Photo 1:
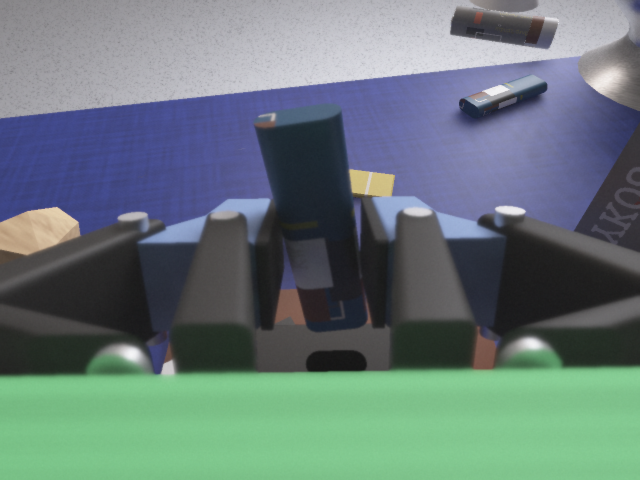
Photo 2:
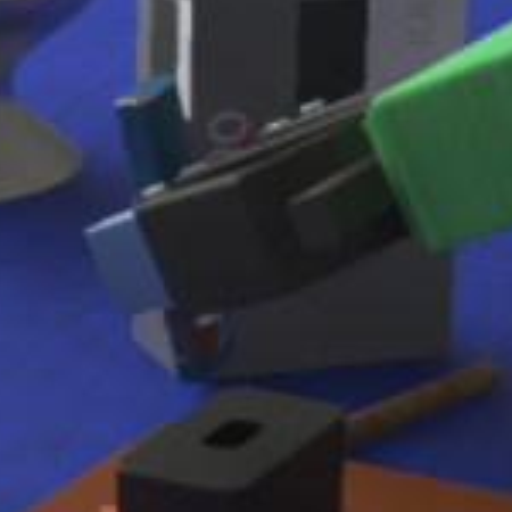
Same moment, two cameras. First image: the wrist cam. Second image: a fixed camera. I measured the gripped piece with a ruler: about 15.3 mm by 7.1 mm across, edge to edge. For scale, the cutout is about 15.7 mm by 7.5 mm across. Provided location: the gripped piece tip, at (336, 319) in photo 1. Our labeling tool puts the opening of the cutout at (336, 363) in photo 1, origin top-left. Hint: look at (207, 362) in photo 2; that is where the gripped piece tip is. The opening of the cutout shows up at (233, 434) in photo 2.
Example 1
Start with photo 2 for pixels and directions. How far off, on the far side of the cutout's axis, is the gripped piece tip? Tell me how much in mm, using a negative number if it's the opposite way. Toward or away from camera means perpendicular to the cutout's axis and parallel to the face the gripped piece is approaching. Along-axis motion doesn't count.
+2.4

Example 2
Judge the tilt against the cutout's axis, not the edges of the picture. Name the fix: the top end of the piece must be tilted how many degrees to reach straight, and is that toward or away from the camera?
3 degrees away from the camera

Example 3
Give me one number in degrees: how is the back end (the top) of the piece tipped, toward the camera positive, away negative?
+3°

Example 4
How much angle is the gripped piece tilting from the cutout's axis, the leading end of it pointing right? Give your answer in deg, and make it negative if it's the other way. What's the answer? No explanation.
+13

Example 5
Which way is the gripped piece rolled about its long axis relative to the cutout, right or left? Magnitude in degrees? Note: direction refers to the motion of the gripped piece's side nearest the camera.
0°

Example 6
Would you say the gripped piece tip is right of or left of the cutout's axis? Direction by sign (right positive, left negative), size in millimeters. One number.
-4.8

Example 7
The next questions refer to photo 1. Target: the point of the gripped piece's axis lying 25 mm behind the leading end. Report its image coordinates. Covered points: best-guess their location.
(321, 238)

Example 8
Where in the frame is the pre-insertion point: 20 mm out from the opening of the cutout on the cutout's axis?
(337, 321)

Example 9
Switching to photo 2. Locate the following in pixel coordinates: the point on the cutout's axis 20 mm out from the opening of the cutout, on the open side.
(235, 328)

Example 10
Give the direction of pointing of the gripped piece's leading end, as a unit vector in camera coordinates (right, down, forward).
[0.27, 0.92, 0.28]

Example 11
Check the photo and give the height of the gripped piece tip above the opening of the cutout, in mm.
12.4

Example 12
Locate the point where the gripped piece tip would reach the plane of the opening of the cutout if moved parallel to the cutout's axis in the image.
(205, 428)

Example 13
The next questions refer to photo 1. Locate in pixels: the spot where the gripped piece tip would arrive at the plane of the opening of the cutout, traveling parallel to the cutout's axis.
(336, 344)

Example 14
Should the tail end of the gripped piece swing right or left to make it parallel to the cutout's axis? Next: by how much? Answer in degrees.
9° right

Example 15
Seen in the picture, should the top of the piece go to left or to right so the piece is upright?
right
